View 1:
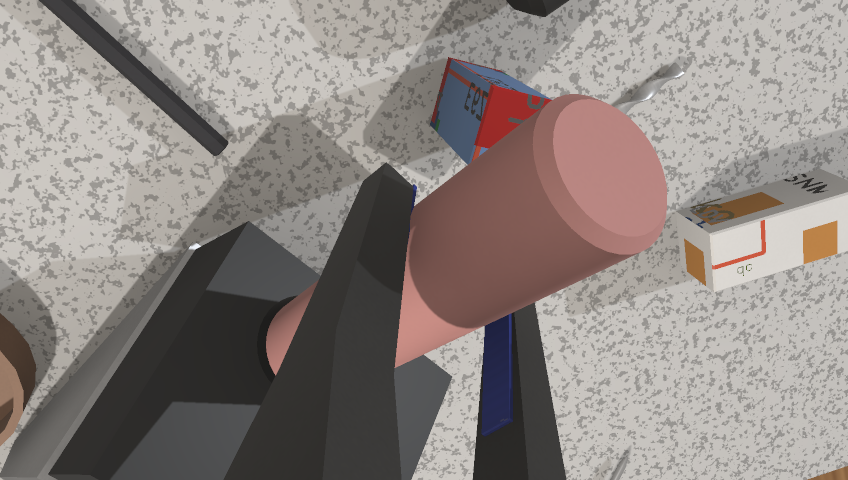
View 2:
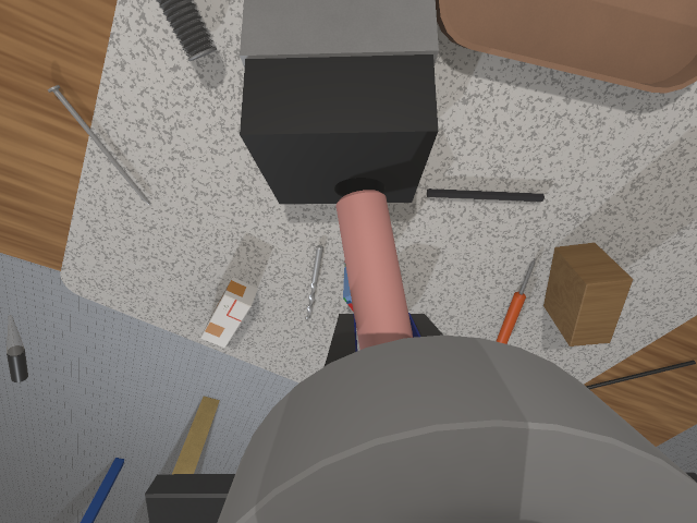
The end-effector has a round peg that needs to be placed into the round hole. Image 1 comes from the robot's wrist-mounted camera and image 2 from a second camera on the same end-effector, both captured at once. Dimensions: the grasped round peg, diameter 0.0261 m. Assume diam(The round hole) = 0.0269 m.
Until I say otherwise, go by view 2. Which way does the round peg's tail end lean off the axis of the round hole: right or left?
right

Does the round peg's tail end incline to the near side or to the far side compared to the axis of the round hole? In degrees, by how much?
far side, 3°

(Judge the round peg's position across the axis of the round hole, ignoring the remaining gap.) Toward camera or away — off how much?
2.0 mm toward the camera.

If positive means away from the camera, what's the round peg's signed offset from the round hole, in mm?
-2.0 mm
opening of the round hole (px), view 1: x=304, y=346
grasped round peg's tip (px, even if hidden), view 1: x=312, y=349
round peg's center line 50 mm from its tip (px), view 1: x=410, y=289
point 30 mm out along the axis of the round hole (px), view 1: x=368, y=330
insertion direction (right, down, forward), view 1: [-0.62, 0.22, 0.76]
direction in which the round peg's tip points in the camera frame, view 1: [-0.51, 0.35, 0.78]
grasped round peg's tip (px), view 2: x=360, y=198
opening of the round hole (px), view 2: x=359, y=189
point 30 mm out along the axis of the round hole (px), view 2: x=360, y=244
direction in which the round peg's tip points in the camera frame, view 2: [-0.16, -0.97, 0.17]
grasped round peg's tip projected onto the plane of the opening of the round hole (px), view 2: x=360, y=187
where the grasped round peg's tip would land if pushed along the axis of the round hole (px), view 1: x=300, y=352
